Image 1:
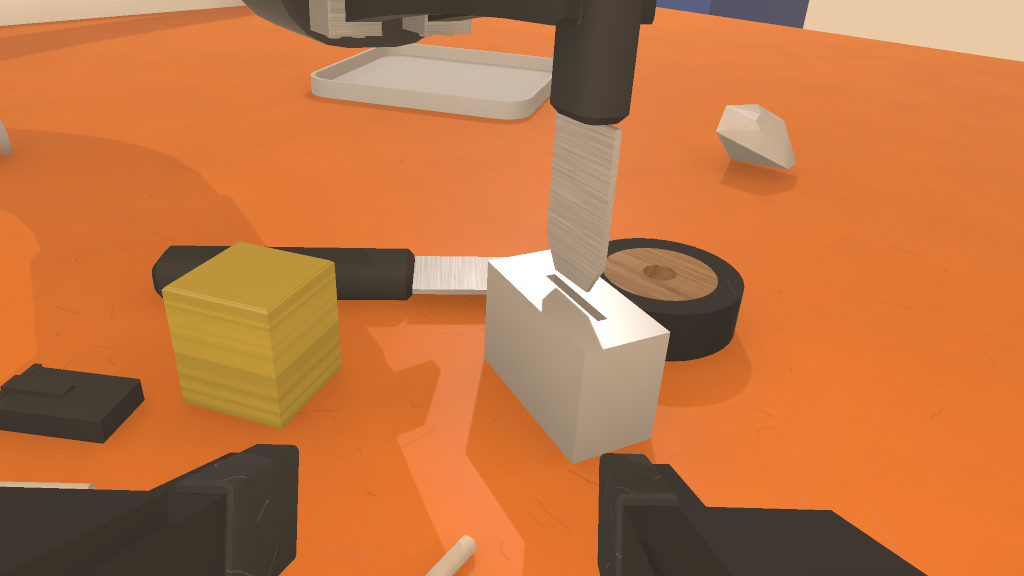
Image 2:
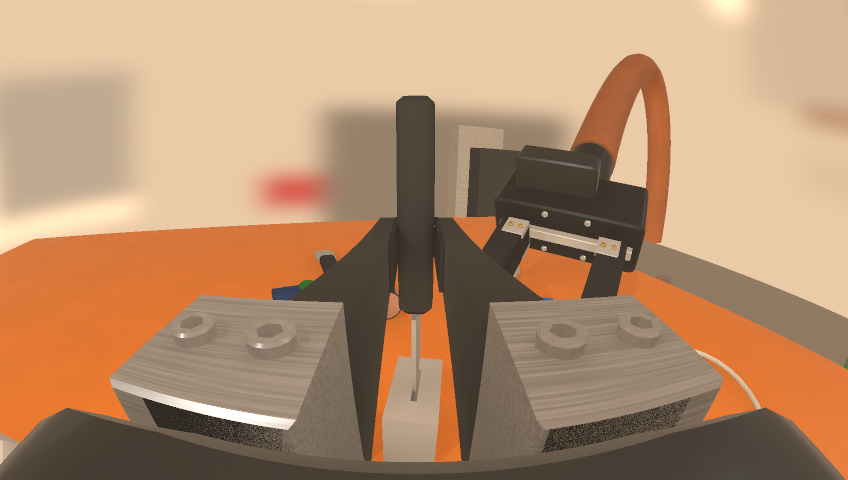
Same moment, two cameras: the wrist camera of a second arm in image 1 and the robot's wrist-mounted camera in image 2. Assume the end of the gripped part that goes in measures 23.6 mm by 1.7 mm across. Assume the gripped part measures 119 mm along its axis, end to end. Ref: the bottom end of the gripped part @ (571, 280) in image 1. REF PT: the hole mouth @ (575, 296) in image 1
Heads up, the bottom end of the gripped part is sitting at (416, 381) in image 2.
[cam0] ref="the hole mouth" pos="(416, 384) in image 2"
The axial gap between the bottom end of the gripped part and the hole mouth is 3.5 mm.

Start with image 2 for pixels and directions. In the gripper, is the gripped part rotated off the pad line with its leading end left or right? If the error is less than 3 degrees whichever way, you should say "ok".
ok

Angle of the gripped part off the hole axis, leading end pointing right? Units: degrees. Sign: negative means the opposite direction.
1.8

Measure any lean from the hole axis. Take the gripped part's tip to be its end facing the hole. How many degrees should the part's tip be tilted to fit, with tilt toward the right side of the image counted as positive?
-1.8°

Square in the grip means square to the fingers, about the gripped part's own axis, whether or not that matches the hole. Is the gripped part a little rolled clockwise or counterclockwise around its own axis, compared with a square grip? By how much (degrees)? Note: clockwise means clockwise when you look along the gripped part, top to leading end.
clockwise, 4.9 degrees

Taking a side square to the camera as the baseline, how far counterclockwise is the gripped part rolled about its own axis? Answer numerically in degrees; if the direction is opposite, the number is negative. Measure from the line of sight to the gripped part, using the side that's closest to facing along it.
-4.9

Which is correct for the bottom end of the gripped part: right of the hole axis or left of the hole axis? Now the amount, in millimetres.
0.0 mm

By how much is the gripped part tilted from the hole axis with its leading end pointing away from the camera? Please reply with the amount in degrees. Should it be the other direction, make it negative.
2.5

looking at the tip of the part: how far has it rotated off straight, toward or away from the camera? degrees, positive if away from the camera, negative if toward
+2.5°

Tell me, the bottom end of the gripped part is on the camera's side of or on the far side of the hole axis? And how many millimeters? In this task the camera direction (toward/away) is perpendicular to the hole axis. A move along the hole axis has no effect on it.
camera's side, 2.0 mm

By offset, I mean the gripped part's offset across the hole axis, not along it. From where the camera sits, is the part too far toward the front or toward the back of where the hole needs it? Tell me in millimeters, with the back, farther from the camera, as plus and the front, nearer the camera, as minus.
-2.0 mm
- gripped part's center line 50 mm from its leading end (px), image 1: (592, 71)
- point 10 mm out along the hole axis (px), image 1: (578, 259)
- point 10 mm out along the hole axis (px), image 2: (417, 367)
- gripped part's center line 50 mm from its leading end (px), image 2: (416, 282)
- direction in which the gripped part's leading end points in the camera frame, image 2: [0.00, 0.96, 0.29]
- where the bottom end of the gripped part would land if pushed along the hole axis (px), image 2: (416, 387)
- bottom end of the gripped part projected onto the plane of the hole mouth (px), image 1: (570, 292)

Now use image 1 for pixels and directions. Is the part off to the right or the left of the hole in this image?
The left

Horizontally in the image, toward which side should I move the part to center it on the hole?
The right.

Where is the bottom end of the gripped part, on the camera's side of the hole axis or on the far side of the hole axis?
far side
